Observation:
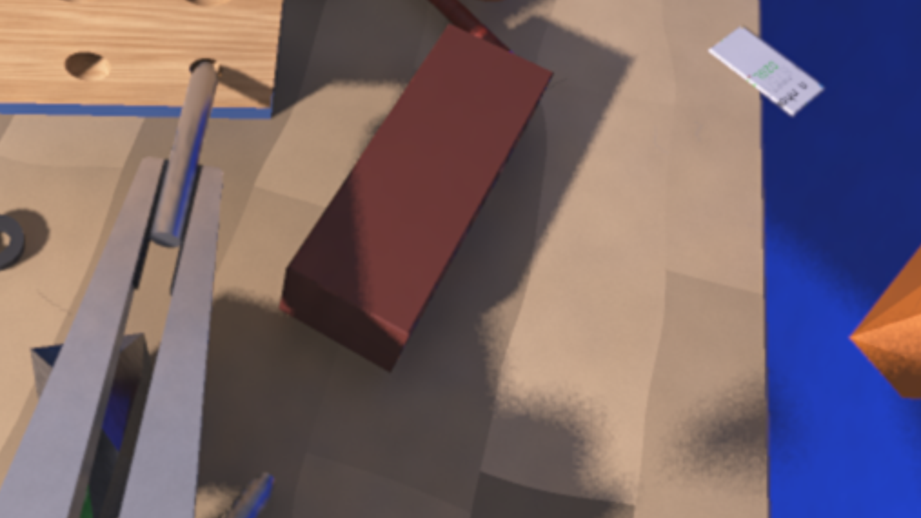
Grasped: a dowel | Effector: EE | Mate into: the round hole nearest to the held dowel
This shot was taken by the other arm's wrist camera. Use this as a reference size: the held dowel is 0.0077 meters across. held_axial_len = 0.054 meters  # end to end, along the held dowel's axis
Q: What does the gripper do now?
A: Tilt the dowel's rear end 9.9° right, pivoting on its tip. Shift the dowel 1.6 mm to the far side. Then guide it straight in.
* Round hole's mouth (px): (206, 69)
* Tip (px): (207, 67)
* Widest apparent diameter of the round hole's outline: 32 px
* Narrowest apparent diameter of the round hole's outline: 21 px
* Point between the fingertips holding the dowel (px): (183, 165)
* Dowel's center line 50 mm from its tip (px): (169, 224)
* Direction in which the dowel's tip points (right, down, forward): [0.15, -0.83, 0.53]
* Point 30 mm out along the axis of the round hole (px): (204, 160)
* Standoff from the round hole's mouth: 0.5 mm
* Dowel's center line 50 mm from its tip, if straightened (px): (204, 226)
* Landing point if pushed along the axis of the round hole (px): (207, 65)
